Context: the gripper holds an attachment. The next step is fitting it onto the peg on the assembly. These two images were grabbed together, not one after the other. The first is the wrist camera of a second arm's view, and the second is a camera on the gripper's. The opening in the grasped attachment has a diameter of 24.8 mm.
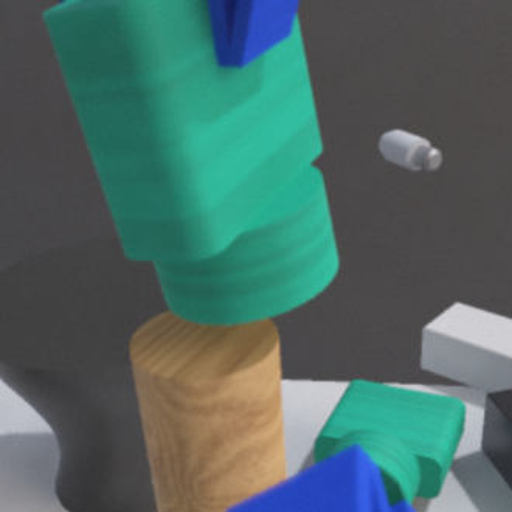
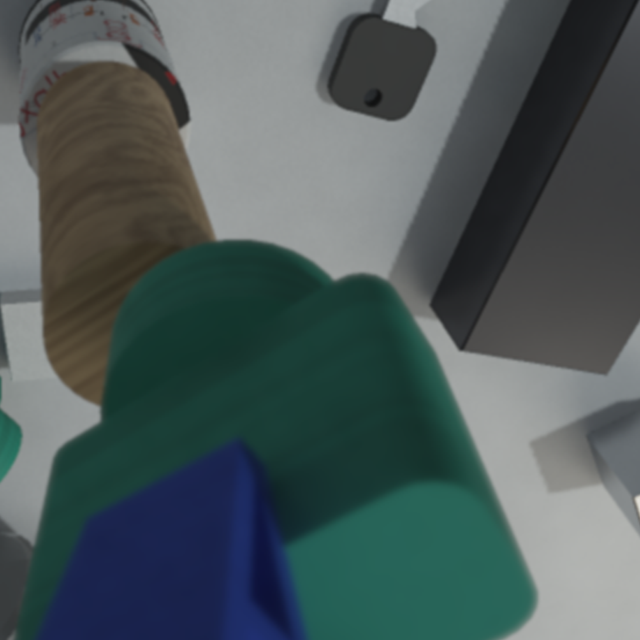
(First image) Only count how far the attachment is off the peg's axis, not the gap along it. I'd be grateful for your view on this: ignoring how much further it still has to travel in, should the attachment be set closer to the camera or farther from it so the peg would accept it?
closer
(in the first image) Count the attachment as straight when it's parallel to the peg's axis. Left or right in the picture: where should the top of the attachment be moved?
Right
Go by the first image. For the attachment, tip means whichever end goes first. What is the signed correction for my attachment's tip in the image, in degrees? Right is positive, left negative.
-9°
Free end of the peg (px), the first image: (204, 338)
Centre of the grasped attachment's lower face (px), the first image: (251, 279)
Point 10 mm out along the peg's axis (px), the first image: (197, 280)
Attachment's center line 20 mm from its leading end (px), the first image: (219, 155)
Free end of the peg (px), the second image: (142, 332)
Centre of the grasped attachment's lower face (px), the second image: (234, 354)
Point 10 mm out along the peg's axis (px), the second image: (152, 382)
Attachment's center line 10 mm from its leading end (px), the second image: (237, 402)
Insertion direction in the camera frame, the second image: [-0.12, -0.60, 0.79]
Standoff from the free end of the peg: 7.1 mm
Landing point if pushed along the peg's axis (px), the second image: (223, 320)
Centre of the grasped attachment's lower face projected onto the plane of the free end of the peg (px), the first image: (254, 319)
